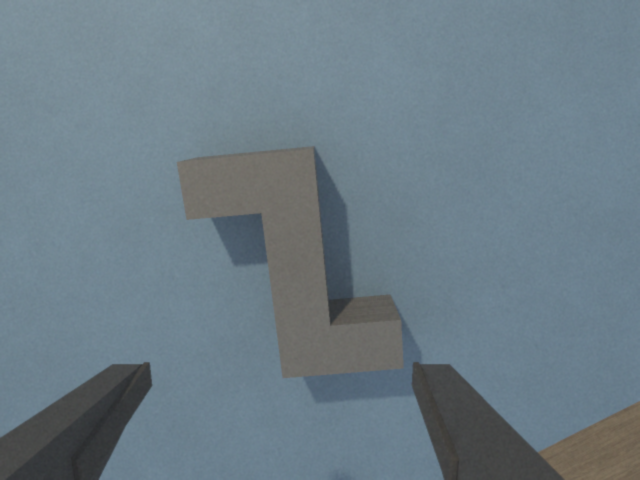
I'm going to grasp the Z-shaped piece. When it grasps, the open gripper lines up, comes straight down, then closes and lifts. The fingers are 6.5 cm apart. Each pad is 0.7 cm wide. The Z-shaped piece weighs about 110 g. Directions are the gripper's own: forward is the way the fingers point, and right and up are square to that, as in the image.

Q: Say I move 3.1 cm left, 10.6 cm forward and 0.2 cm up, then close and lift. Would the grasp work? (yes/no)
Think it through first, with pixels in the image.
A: Open fingertips: [169, 251] and [304, 251]
Their height above the table: 0.8 cm
Way in: a finger hits the Z-shaped piece at [302, 259].
Answer: no

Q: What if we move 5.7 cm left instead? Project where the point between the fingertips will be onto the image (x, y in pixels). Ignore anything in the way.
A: [54, 373]

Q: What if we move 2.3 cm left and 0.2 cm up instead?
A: [191, 366]

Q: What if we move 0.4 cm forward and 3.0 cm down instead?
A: [285, 463]
